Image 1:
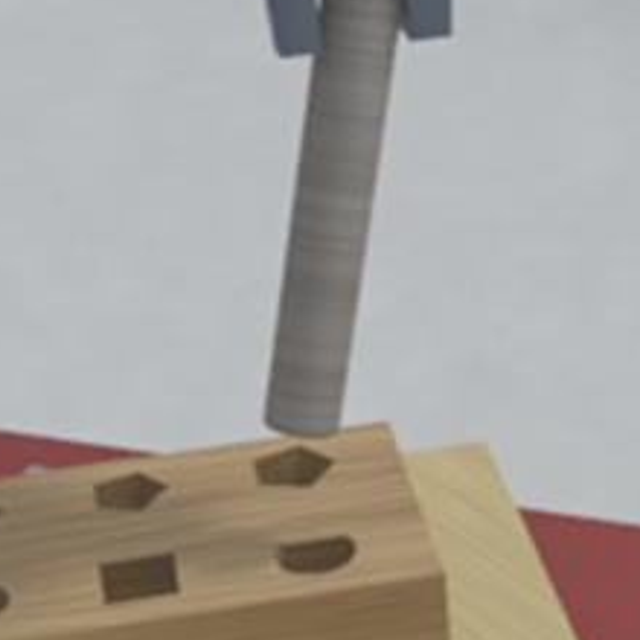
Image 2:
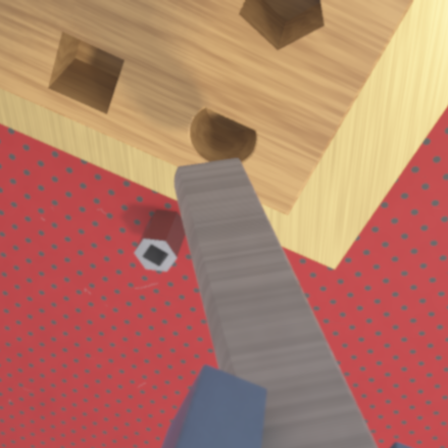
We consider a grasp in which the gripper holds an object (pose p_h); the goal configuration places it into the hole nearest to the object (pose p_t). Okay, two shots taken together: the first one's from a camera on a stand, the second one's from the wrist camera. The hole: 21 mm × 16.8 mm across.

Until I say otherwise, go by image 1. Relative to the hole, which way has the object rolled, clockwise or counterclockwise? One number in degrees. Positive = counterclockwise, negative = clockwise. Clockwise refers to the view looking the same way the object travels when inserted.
27

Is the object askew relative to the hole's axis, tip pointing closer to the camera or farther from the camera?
Closer

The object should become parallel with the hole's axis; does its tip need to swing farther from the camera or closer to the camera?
Farther

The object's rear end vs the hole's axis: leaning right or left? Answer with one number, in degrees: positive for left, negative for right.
-14

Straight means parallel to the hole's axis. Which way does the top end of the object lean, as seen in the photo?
Right

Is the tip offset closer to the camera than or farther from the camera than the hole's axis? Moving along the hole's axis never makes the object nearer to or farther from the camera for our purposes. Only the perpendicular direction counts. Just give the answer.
Farther

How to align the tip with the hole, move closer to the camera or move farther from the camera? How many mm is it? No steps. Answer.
Closer, 4.8 mm
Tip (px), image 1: (300, 429)
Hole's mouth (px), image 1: (314, 551)
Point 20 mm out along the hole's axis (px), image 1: (307, 483)
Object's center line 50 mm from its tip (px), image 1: (329, 227)
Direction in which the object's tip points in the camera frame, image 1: [-0.15, 0.94, 0.31]
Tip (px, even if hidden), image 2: (209, 179)
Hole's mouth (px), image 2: (222, 136)
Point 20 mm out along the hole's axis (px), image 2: (210, 169)
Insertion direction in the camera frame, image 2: [0.15, -0.60, 0.79]
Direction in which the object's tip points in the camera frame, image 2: [-0.18, -0.51, 0.84]
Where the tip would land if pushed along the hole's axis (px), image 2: (229, 124)
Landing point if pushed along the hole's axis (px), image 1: (312, 541)

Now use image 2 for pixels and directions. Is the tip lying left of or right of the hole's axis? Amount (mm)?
Right, 0.6 mm
